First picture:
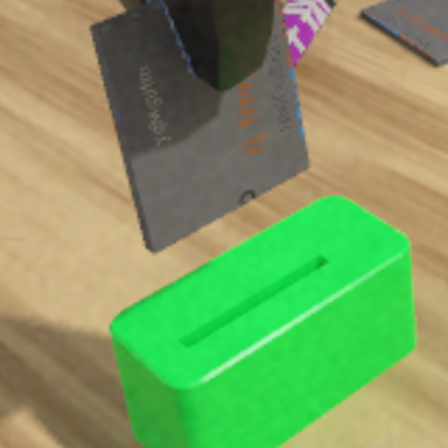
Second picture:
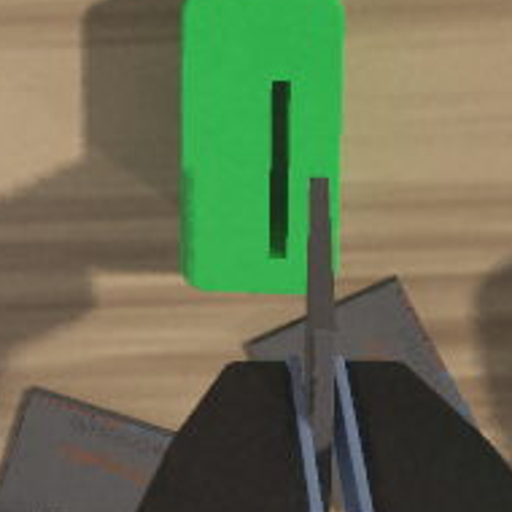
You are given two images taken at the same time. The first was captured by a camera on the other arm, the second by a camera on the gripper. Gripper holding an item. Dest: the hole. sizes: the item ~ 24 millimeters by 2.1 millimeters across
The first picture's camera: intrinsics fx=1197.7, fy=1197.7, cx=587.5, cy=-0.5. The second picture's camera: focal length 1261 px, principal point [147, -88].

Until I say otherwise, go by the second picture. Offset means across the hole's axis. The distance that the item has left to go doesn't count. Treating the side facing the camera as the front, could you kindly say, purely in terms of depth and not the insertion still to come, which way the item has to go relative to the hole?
Toward the front
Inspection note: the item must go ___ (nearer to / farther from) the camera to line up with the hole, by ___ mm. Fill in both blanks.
Nearer to, 4 mm
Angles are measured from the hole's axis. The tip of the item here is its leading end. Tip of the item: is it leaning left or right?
Right.
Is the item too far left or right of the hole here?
right
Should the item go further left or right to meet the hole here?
left
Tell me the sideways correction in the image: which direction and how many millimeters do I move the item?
Left, 3 mm
